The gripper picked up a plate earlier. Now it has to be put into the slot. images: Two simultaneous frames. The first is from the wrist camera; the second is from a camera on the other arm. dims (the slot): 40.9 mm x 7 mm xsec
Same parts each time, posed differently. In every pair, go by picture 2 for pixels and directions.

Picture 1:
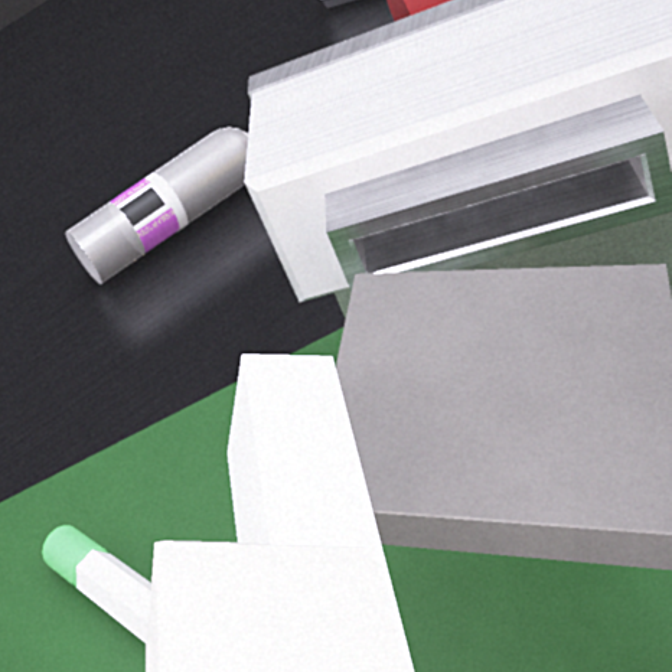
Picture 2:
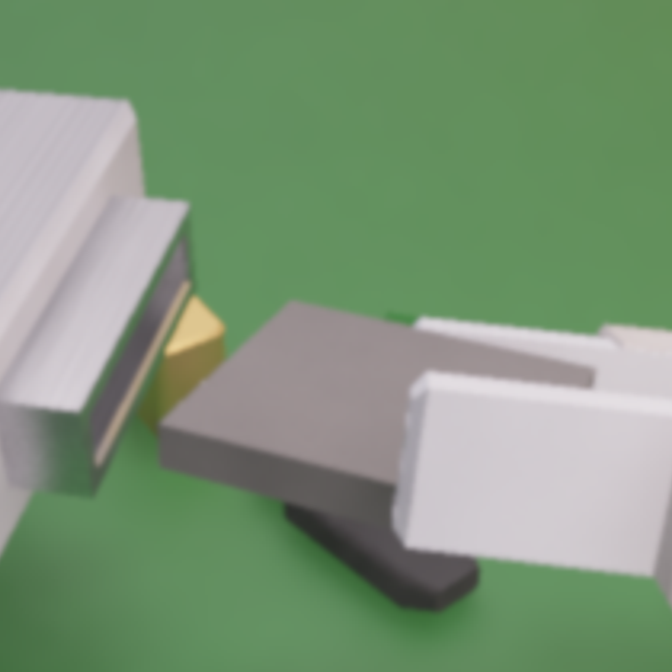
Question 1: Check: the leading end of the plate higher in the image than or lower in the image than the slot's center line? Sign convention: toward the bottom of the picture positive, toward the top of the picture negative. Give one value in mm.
3

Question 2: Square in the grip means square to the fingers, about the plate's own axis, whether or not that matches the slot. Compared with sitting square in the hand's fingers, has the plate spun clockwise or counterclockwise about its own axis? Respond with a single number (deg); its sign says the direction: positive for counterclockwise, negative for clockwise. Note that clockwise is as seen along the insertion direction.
19

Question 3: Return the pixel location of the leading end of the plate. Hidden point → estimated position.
(228, 378)

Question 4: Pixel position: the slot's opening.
(143, 344)

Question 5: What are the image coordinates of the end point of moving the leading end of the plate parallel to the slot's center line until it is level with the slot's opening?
(142, 368)

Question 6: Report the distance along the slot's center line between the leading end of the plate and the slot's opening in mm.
12 mm

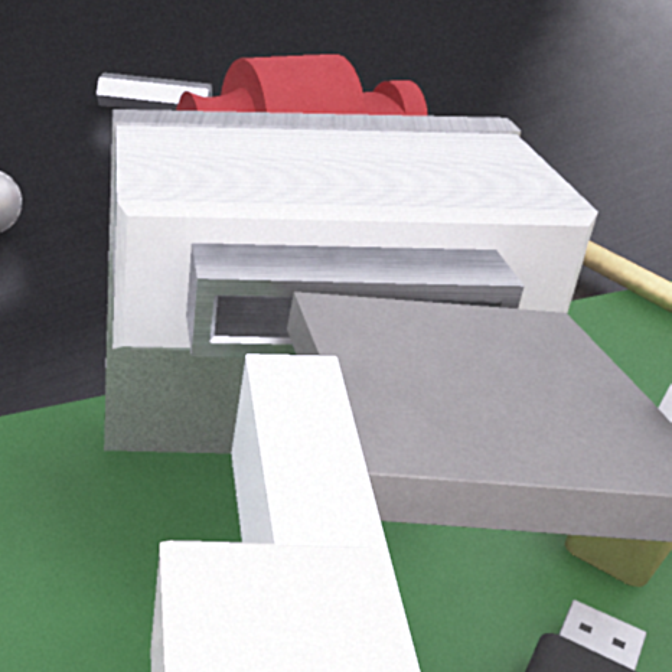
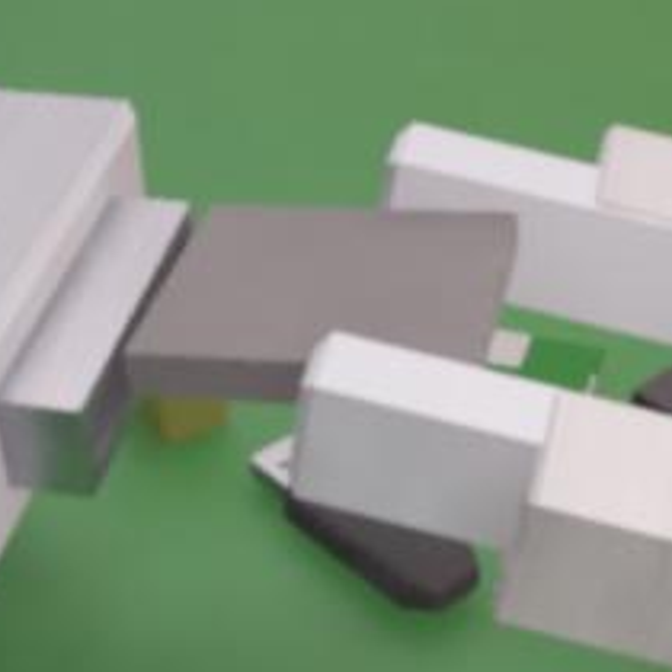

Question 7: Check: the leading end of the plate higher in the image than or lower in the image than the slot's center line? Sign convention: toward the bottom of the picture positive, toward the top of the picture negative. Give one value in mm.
-7

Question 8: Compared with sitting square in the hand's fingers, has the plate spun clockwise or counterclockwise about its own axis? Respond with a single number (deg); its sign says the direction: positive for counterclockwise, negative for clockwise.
-3

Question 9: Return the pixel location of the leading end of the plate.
(172, 294)

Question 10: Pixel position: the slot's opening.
(143, 344)

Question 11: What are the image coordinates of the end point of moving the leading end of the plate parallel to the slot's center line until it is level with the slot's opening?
(164, 293)

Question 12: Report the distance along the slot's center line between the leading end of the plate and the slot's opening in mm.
1 mm

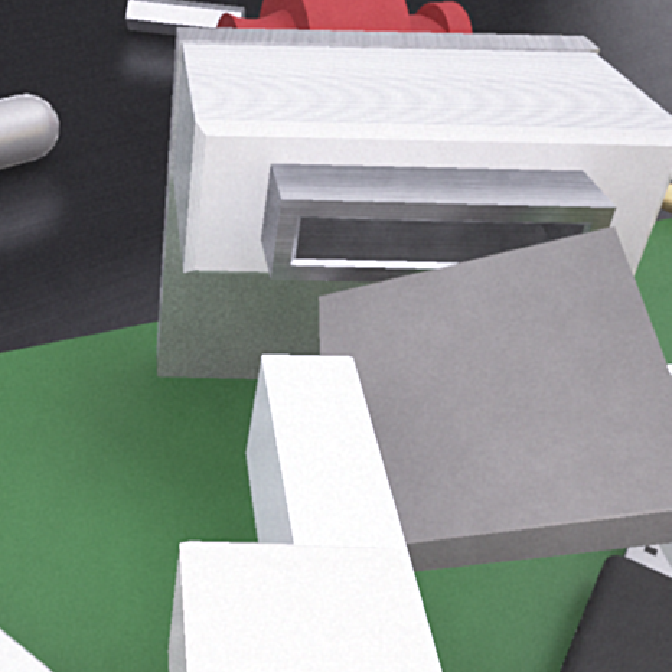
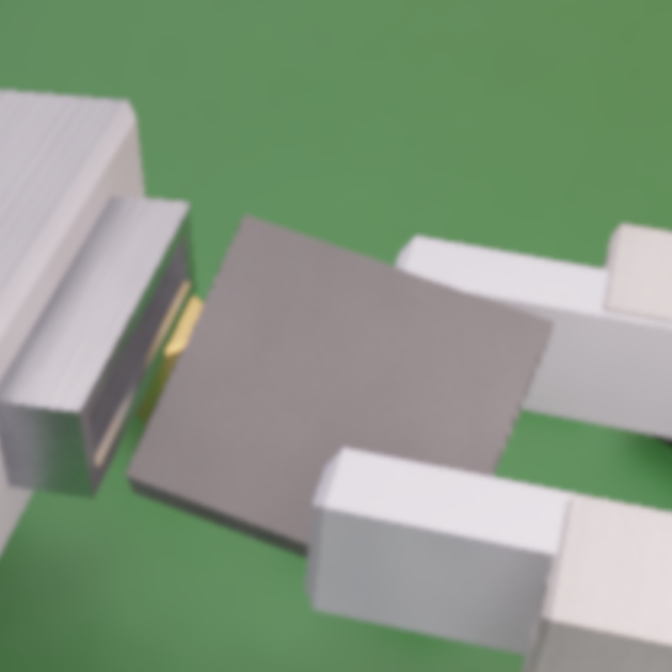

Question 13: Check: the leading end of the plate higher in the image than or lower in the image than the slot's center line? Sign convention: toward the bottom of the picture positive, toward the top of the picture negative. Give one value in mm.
1

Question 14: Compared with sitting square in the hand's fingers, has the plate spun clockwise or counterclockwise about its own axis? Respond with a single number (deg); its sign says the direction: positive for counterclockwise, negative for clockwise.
28

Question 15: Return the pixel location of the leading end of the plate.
(187, 353)

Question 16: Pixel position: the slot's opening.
(143, 344)

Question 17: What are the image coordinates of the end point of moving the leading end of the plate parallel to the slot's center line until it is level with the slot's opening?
(151, 348)

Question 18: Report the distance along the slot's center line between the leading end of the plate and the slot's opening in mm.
5 mm

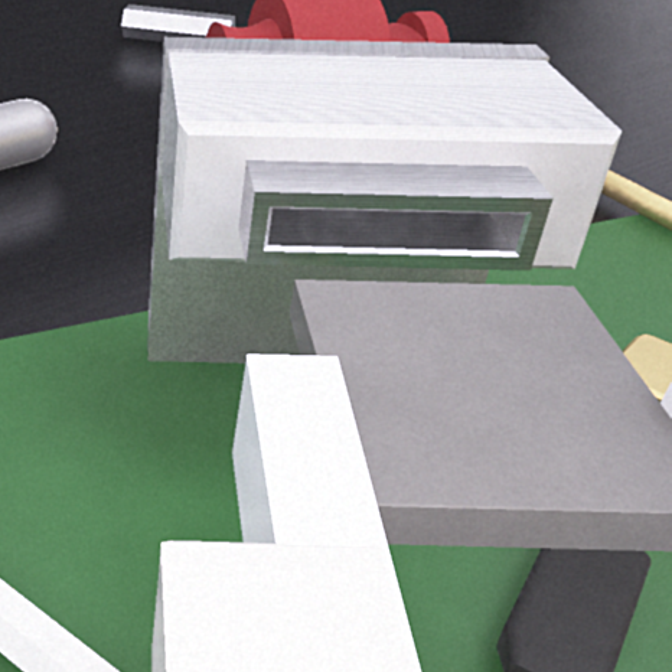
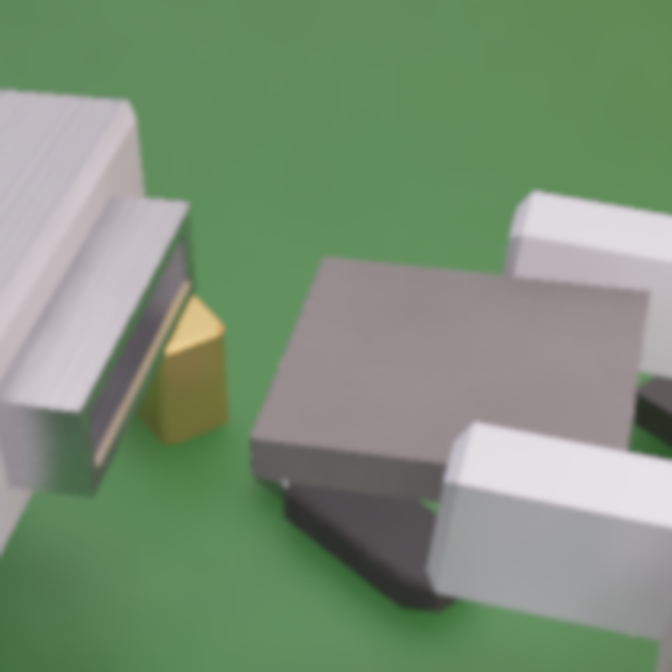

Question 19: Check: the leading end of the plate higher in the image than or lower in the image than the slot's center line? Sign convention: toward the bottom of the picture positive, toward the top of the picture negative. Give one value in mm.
0

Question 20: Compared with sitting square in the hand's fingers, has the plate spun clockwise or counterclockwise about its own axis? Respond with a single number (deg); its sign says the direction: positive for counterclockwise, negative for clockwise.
0

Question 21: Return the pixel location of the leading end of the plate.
(289, 361)

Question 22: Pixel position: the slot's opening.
(143, 344)

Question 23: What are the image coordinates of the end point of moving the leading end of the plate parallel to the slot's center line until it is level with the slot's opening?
(143, 344)

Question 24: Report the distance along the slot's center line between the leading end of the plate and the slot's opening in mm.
20 mm

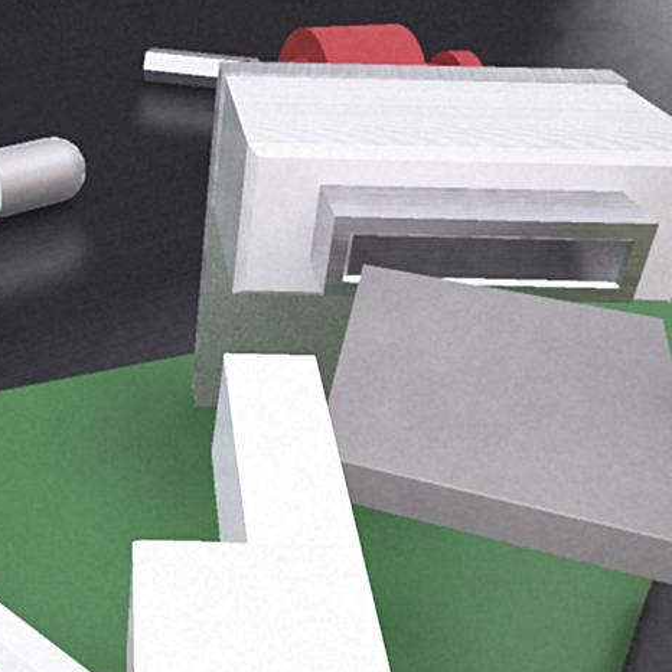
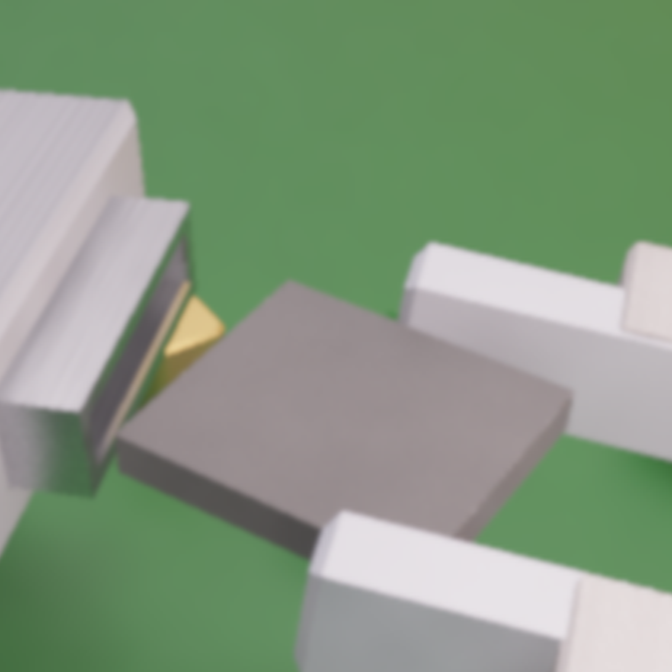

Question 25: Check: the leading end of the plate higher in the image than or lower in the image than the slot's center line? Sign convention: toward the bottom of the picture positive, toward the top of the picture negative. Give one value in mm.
3

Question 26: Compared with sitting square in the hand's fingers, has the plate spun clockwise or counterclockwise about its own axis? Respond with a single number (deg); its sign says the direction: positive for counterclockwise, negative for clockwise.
0

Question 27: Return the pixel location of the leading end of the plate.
(205, 371)

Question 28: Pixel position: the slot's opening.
(143, 344)

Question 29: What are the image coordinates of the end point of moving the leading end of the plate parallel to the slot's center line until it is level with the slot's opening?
(146, 364)

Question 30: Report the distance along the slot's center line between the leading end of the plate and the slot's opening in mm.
8 mm
